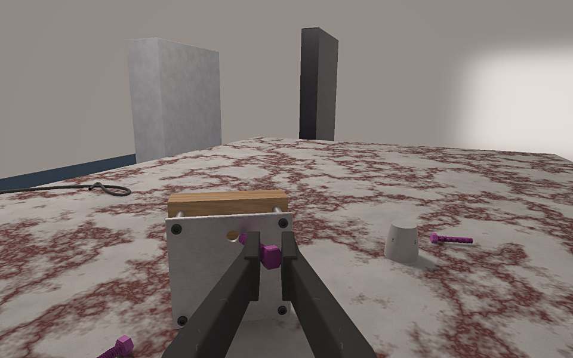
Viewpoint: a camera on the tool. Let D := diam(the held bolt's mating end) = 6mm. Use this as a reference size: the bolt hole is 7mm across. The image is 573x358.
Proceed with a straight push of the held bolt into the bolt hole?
No. Tilt the held bolt's rear end 17 deg to the left and 6 deg further from the camera, pivoting on its tip. Shift the held bolt 5.6 mm to the left and 0.7 mm nearer to the camera. Then guide it straight in.

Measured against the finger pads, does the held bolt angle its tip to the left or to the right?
Left

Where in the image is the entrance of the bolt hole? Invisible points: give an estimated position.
x=232, y=236

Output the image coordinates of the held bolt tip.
x=243, y=238

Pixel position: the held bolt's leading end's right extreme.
x=248, y=237

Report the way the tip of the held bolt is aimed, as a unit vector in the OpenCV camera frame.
[-0.45, -0.08, 0.89]

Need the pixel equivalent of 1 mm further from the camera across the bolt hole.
1.7

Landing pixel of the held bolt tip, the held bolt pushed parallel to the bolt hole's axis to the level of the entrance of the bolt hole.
x=242, y=235
